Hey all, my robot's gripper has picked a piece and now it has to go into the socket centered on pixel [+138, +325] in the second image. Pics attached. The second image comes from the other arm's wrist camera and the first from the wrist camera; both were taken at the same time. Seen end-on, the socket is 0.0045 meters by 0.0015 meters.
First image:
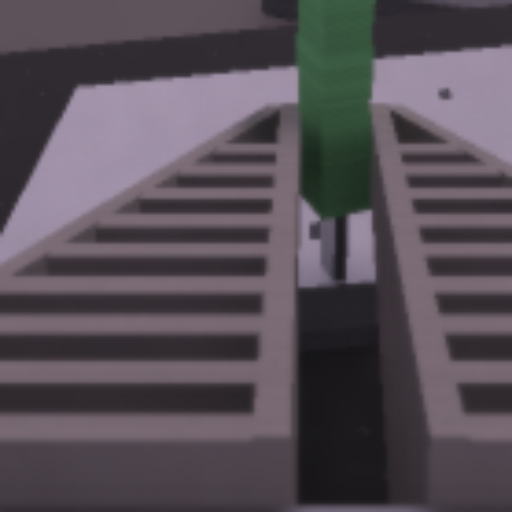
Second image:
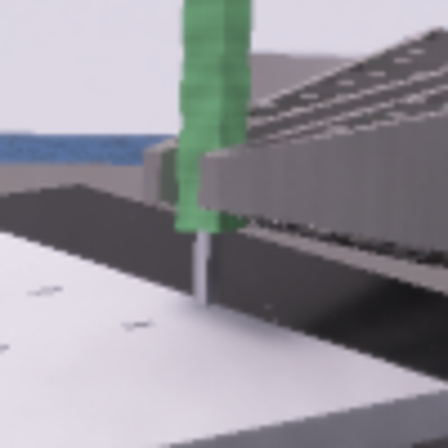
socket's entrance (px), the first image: (315, 230)
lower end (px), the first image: (332, 273)
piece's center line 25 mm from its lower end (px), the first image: (334, 32)
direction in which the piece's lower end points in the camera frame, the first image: [0.00, 0.93, 0.36]
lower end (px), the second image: (208, 305)
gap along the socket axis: 0 mm
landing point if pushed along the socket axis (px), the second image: (207, 308)
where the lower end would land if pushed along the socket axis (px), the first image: (333, 276)
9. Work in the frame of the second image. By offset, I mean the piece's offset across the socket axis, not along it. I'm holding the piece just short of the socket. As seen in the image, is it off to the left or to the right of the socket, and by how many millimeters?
To the right, 7 mm
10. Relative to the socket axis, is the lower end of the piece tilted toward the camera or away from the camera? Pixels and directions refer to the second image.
toward
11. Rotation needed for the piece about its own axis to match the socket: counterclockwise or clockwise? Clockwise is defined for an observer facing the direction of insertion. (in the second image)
clockwise
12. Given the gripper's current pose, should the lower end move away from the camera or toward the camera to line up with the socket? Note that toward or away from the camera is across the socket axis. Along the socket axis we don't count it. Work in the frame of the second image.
toward
